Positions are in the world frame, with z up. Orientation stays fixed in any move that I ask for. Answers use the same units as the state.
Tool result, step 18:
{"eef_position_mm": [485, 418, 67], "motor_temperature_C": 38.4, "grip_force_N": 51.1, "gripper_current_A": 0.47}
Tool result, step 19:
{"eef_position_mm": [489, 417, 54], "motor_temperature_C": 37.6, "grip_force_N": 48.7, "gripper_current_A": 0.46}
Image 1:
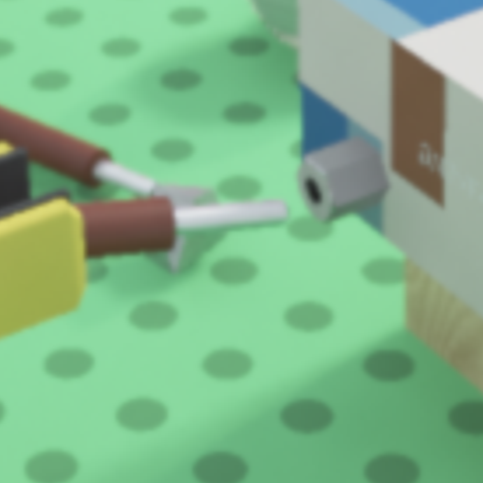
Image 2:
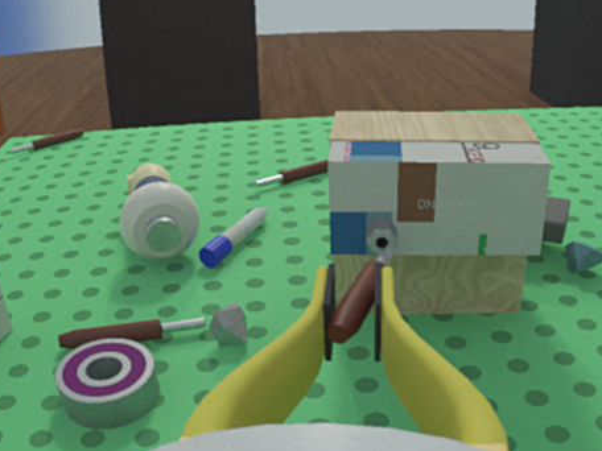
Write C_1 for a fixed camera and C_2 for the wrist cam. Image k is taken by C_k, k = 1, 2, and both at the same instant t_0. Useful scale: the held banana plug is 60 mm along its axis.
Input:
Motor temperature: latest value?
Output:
37.6 C
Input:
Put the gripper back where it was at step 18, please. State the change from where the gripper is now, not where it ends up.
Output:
[-4, 1, 13]
